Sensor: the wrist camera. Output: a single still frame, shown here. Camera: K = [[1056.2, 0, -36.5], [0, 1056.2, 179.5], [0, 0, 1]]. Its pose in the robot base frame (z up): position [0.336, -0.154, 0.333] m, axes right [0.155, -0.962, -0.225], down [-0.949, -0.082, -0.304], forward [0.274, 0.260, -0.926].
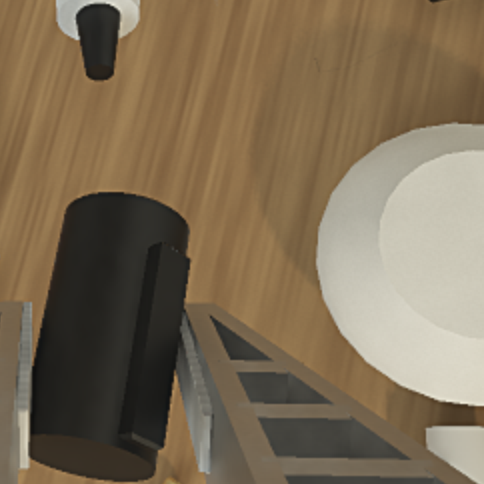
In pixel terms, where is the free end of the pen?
(99, 72)
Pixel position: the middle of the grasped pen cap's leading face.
(126, 222)
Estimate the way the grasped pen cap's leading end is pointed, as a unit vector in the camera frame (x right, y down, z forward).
[0.23, -0.85, 0.47]
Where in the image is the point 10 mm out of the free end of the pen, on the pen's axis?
(101, 127)
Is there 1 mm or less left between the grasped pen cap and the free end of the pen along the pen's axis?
no
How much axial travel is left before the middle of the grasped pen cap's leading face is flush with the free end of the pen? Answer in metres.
0.026 m
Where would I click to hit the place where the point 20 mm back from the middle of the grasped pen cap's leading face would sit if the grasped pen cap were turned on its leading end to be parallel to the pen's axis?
(132, 354)
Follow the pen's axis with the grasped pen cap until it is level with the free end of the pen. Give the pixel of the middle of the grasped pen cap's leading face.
(120, 77)
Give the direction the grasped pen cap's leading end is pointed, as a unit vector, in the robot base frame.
[0.97, -0.03, -0.23]
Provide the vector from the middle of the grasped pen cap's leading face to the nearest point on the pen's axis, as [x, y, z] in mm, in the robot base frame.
[-0.1, 3.1, 1.7]
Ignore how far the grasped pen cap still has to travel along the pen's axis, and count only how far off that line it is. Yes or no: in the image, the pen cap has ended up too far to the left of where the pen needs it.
No
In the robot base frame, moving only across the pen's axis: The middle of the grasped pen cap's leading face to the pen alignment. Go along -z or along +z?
+z
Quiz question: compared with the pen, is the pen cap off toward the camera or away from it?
Away from it
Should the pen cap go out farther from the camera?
No
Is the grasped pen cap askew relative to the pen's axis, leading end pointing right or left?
right
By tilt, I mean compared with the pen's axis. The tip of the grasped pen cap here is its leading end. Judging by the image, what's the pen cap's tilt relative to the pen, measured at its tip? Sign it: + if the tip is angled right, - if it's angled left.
11°
